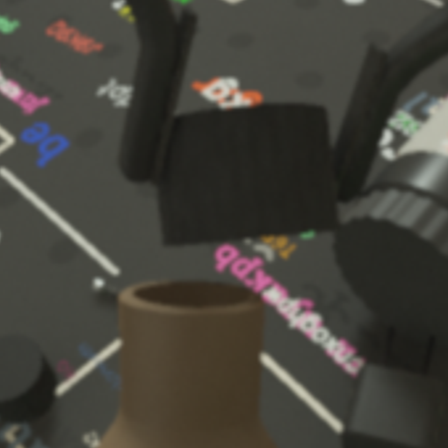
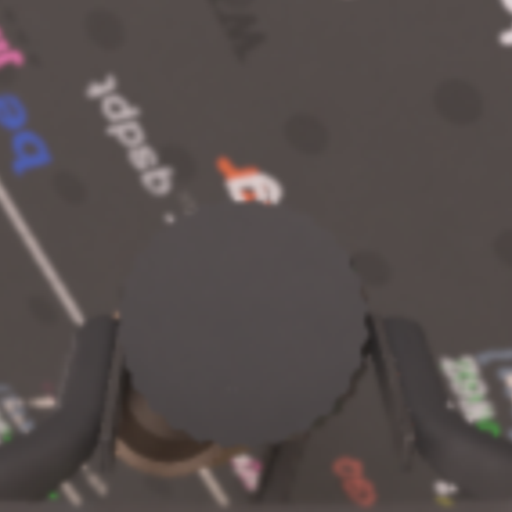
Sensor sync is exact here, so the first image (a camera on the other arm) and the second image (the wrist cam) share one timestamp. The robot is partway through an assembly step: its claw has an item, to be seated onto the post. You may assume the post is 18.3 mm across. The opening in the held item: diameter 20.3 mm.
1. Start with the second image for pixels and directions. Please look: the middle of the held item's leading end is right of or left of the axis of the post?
right
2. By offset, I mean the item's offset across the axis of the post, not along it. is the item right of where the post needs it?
yes
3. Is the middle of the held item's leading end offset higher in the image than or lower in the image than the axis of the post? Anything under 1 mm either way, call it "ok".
higher
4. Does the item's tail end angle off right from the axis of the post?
no
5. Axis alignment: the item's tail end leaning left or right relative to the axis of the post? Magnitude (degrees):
left, 4.9 deg
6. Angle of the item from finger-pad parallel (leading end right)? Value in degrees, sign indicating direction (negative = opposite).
9.9
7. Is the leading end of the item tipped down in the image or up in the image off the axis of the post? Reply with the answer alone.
down
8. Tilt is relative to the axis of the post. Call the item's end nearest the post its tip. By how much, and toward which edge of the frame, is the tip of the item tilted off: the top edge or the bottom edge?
9.5° toward the bottom edge
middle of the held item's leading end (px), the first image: [251, 237]
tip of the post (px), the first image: [192, 293]
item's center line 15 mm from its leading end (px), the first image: [239, 131]
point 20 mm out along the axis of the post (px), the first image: [195, 134]
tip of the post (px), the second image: [167, 401]
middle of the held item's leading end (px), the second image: [262, 335]
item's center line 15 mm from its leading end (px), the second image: [243, 323]
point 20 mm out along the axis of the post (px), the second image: [141, 431]
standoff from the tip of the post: 5.8 mm
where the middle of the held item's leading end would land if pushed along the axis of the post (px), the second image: [264, 330]
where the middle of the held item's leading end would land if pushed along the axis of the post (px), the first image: [249, 277]
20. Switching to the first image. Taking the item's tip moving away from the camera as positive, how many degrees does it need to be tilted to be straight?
7.1°
